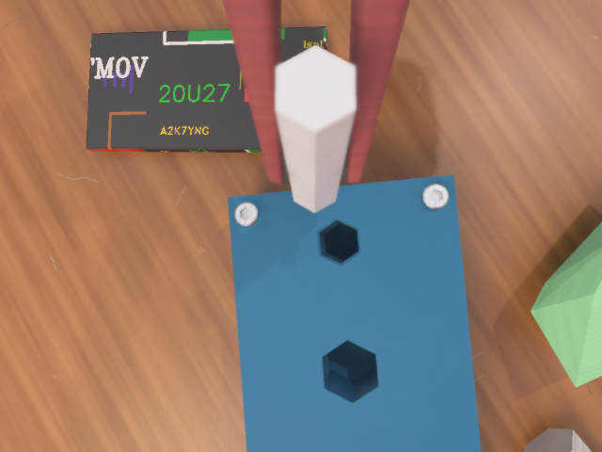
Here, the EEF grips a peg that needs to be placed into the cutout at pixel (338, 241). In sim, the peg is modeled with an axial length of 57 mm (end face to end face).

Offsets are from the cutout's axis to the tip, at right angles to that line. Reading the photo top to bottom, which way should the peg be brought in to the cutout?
Toward the bottom

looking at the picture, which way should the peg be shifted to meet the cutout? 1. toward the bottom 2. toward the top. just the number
1

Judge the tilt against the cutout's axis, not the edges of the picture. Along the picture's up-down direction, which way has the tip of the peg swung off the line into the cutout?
Downward

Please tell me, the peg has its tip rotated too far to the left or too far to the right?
Too far to the left.

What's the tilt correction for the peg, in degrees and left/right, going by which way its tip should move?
6° right

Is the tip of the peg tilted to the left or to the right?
The tip is tilted to the left.

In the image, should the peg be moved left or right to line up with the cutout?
Right

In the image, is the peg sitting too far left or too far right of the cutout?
Left

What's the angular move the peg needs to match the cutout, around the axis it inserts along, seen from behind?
5 degrees counterclockwise

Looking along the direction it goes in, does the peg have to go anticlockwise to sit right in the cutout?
Yes

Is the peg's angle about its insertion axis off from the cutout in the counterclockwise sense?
No.
